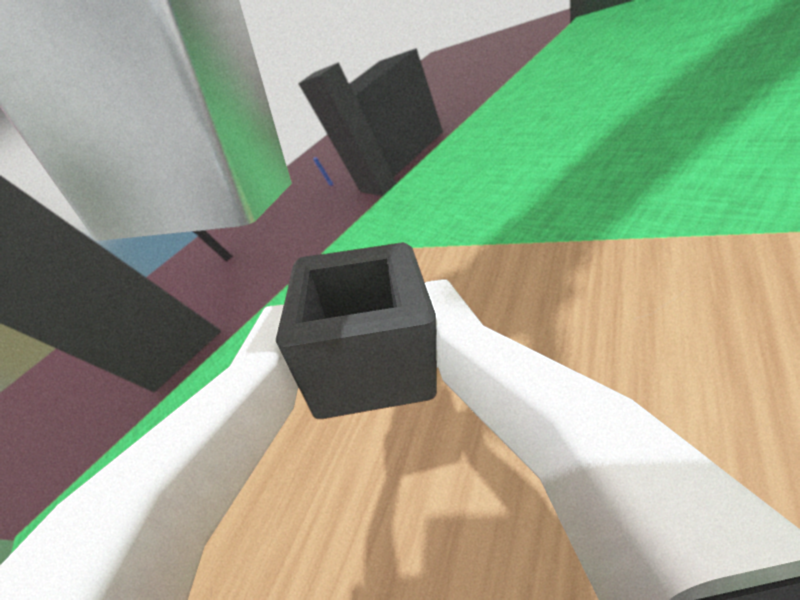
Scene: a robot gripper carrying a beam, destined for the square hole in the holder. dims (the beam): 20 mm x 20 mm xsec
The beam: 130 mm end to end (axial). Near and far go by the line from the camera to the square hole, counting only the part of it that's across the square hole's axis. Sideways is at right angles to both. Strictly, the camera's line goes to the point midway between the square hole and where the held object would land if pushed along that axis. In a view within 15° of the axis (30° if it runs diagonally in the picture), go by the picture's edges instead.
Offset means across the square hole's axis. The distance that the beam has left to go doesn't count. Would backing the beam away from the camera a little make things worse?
No
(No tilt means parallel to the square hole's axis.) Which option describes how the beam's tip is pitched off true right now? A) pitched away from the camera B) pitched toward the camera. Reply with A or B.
B
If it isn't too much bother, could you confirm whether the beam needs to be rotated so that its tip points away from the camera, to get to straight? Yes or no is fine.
Yes
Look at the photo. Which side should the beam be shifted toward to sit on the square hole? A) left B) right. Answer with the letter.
B
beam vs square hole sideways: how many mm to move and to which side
18.5 mm, right
